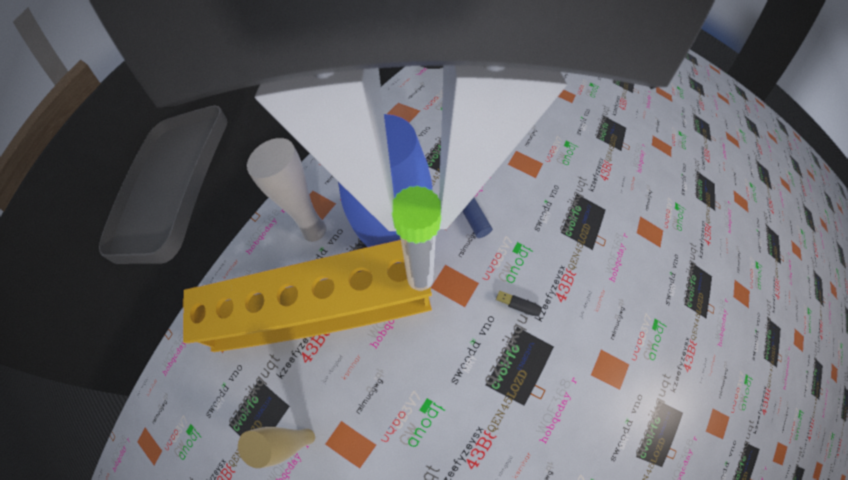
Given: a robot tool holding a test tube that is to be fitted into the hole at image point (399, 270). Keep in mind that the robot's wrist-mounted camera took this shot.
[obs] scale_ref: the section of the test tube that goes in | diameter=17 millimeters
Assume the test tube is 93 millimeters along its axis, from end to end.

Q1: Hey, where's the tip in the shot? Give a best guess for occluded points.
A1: [420, 278]

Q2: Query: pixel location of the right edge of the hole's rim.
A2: [411, 268]

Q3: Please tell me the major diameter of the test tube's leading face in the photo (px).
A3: 23 px

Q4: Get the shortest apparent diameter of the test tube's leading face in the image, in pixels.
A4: 21 px

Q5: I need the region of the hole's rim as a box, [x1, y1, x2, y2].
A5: [386, 258, 411, 281]

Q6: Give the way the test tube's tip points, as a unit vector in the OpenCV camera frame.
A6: [0.01, 0.43, 0.90]

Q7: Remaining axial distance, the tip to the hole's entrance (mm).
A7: 11.5 mm

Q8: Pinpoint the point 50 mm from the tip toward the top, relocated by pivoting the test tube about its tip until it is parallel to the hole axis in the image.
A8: [417, 246]

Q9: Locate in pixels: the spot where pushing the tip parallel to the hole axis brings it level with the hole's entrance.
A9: [420, 284]

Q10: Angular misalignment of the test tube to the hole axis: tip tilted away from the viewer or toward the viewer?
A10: Away

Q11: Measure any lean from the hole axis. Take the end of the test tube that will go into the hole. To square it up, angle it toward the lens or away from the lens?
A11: Toward the lens

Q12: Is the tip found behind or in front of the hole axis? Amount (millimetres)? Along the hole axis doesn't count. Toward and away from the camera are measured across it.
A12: In front, 13.5 mm

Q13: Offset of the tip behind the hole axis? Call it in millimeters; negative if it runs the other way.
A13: -13.5
